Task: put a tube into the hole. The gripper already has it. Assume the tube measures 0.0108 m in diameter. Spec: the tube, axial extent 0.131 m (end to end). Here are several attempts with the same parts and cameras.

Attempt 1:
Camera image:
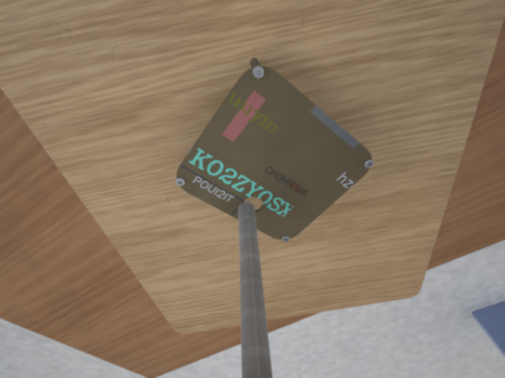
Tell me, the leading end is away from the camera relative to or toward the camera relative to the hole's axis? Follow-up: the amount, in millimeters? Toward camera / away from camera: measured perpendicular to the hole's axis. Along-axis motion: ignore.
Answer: 0.9 mm toward

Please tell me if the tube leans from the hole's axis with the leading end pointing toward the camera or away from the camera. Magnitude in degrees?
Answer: 0°

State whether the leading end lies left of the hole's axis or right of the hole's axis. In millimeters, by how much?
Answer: 4.5 mm left

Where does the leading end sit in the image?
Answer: (246,208)

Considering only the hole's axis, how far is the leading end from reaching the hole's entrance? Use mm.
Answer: 4.4 mm

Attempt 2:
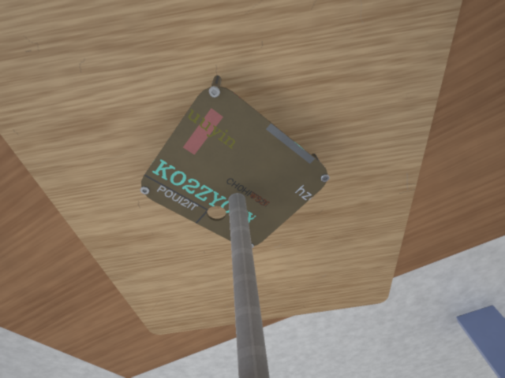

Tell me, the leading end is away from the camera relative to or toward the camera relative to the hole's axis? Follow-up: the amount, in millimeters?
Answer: 19.8 mm toward

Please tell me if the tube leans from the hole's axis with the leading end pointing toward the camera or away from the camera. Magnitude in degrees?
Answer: 4° toward

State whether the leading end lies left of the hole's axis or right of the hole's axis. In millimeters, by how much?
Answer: 13.2 mm right

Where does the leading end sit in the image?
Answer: (237,199)

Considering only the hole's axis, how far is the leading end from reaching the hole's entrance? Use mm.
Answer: 9.2 mm

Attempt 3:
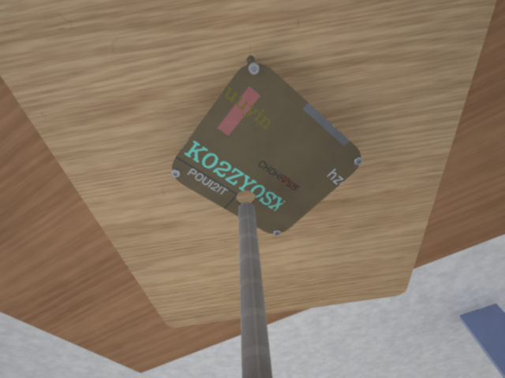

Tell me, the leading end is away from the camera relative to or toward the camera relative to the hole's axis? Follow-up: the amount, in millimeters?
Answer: 0.0 mm

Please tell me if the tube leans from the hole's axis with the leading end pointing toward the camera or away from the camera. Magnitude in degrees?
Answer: 0°

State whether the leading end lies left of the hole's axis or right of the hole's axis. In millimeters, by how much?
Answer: 0.0 mm

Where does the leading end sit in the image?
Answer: (246,208)

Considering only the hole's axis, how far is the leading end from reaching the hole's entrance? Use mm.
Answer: 11.4 mm

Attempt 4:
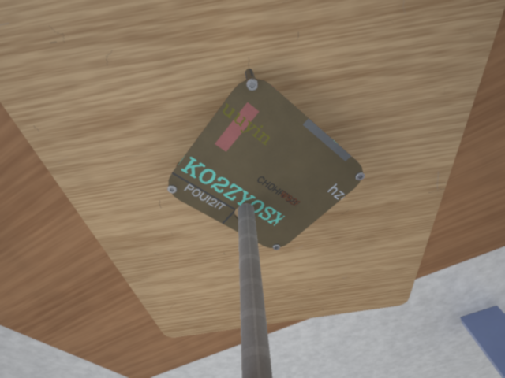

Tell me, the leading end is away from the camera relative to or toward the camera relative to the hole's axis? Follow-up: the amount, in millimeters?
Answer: 4.8 mm toward

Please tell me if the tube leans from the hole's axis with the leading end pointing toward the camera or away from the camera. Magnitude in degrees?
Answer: 1° away

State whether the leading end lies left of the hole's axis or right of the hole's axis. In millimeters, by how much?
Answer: 1.2 mm right

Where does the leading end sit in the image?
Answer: (246,209)

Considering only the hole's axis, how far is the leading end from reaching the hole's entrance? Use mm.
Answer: 2.0 mm

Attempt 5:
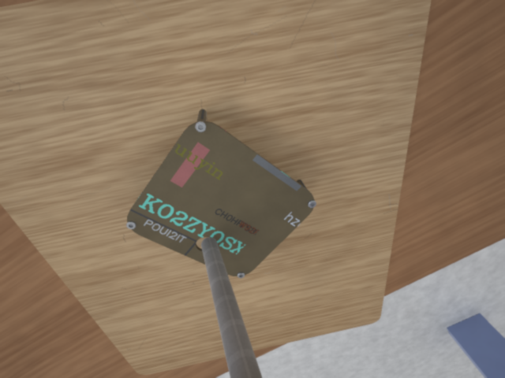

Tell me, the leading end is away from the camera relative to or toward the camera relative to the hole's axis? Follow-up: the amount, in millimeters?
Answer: 1.7 mm toward

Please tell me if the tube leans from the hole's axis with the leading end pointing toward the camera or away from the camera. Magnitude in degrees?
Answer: 11° away

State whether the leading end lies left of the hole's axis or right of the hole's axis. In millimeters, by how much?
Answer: 2.2 mm right

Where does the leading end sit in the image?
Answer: (209,244)

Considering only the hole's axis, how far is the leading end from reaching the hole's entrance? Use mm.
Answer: 1.5 mm

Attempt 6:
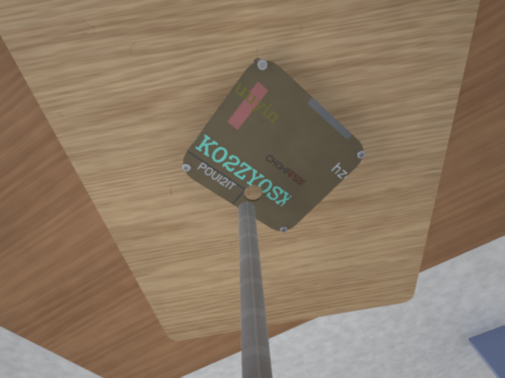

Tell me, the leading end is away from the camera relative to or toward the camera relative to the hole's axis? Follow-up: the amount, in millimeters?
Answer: 1.0 mm away

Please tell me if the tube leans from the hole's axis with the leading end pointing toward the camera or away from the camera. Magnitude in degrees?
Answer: 5° toward

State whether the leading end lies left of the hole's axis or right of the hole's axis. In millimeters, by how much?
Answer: 6.0 mm left

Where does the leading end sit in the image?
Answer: (246,208)

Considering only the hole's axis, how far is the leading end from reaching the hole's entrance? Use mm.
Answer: 16.9 mm

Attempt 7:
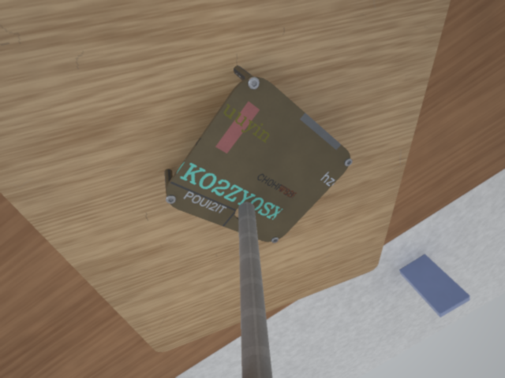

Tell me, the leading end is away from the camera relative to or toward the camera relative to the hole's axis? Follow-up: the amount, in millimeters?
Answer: 4.2 mm toward

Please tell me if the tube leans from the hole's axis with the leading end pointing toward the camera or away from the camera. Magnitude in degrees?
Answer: 6° away

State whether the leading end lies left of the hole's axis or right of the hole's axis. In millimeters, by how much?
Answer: 2.2 mm right

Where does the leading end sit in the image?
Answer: (246,208)

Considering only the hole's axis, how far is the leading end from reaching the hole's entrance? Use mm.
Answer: 1.5 mm

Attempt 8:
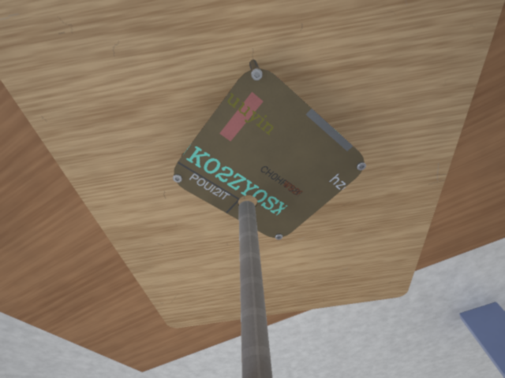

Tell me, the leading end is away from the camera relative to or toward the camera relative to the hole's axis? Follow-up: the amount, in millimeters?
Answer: 3.4 mm toward

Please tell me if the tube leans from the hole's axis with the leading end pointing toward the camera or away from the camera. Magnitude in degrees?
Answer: 0°

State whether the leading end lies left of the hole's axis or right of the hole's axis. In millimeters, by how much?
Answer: 0.8 mm left

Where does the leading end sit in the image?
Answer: (246,207)

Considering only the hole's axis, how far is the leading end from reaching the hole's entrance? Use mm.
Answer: 8.7 mm
